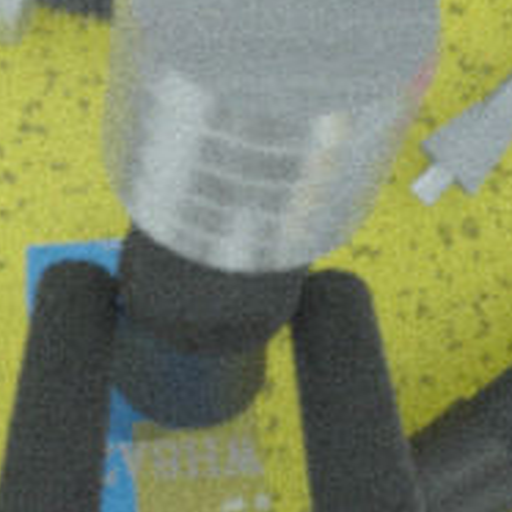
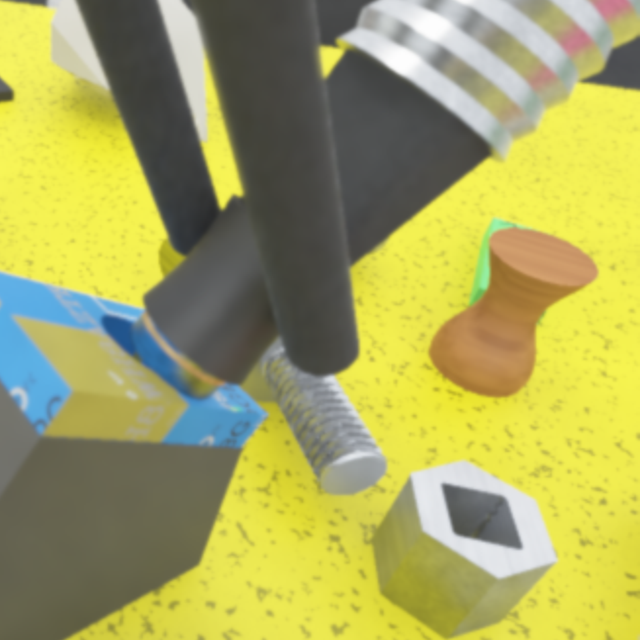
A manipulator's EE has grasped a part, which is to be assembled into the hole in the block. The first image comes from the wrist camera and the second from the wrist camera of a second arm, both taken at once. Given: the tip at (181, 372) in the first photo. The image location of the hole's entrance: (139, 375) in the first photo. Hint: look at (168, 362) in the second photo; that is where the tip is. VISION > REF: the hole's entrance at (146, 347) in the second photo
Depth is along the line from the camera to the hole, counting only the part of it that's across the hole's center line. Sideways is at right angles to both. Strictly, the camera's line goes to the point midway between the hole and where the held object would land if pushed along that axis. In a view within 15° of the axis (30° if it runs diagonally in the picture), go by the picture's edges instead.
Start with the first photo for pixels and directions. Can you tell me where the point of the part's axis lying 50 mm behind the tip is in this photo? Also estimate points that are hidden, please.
(234, 175)

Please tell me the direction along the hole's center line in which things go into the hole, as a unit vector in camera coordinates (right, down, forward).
[0.05, 0.52, 0.85]

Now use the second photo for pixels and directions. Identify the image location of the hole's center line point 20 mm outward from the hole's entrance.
(211, 256)

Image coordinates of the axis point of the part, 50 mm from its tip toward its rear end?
(388, 130)

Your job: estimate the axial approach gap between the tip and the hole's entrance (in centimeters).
0.1 cm

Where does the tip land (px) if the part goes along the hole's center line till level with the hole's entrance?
(165, 367)

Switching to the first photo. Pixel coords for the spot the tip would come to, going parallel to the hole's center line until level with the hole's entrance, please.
(181, 375)

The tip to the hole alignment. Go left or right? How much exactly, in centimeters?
left, 0.6 cm

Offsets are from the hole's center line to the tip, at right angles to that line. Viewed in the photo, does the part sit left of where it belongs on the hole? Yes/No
No

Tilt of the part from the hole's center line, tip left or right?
left

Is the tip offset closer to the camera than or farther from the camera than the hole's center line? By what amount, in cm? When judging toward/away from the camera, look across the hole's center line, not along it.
0.0 cm

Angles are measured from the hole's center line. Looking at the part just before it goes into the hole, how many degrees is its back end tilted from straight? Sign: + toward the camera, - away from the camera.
-2°

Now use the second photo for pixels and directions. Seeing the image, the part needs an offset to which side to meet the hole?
The left
